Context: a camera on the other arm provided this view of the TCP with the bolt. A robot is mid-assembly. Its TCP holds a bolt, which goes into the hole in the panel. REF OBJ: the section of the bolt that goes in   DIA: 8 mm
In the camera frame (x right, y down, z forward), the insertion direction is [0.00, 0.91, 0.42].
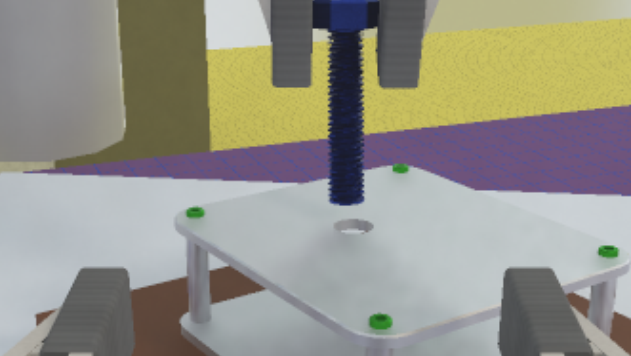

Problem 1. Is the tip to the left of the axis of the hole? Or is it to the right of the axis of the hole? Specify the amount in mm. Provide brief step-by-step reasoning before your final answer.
Tip at x=346, y=201, hole at x=353, y=226
Gap along the axis ≈ 4.6 mm
Pushed straight in, it lands at x=346, y=221
Its miss has a component of 7.6 px left
Scale that way ≈ 4.6 px/mm
Offset = 7.6 / 4.6 = 1.7 mm
=> 1.7 mm left

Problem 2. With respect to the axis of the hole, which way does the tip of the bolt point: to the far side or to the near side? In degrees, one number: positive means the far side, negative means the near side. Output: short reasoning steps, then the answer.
If it were straight, the bolt would be seen about 71° from end-on
It's seen about 77° from end-on
Its upper end leans 77 - 71 = 6° to the far side, so its tip points to the near side
=> -6

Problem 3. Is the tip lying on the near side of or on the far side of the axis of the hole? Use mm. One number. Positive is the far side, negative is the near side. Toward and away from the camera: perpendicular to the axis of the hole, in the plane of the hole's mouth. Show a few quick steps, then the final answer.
Tip at x=346, y=201, hole at x=353, y=226
Gap along the axis ≈ 4.6 mm
Pushed straight in, it lands at x=346, y=221
Its miss has a component of 4.5 px to the far side
Scale that way ≈ 1.61 px/mm
Offset = 4.5 / 1.61 = 2.8 mm
=> 2.8

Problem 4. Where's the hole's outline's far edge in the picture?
x=353, y=219

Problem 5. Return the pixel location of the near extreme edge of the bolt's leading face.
x=346, y=205

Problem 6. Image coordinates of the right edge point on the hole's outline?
x=374, y=226

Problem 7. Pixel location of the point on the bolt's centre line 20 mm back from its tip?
x=345, y=108

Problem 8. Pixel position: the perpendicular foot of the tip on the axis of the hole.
x=353, y=206

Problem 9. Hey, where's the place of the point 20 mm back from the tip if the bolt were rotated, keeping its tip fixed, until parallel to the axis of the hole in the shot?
x=347, y=110
